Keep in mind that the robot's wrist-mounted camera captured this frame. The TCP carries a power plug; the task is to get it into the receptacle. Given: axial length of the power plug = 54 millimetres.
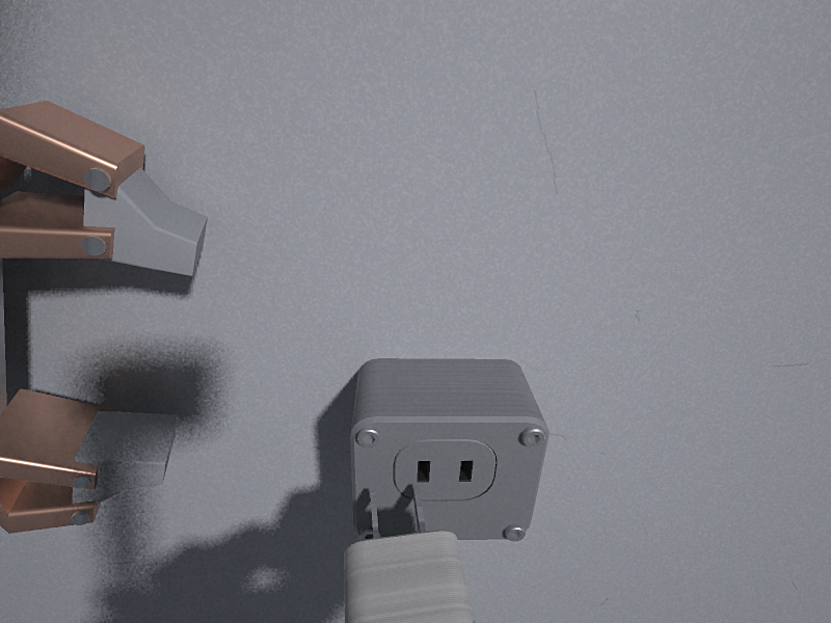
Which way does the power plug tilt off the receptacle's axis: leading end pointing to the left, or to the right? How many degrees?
5° left
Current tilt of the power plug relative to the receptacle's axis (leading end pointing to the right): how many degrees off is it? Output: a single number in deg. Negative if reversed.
-5
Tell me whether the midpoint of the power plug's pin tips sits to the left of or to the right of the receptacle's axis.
Left
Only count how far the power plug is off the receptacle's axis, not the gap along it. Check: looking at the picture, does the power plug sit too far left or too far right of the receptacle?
Too far left
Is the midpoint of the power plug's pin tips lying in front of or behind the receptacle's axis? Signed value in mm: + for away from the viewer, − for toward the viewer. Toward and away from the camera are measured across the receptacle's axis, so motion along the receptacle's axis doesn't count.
5
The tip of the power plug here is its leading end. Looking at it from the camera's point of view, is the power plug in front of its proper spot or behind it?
behind
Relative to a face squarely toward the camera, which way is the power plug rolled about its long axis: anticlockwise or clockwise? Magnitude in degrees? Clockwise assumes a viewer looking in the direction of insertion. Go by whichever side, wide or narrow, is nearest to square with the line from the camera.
3° clockwise
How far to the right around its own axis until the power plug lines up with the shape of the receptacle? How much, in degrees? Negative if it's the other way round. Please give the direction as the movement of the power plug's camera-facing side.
2
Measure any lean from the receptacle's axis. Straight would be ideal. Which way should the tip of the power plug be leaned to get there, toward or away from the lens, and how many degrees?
Away from the lens, 11°
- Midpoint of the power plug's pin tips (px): (394, 494)
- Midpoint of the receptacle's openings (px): (444, 471)
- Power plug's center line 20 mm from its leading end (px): (402, 563)
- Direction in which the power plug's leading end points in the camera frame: [-0.14, -0.60, 0.79]
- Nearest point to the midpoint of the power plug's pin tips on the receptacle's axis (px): (445, 478)
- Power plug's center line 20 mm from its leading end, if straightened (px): (394, 556)
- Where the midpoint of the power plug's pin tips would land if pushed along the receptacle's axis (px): (394, 486)
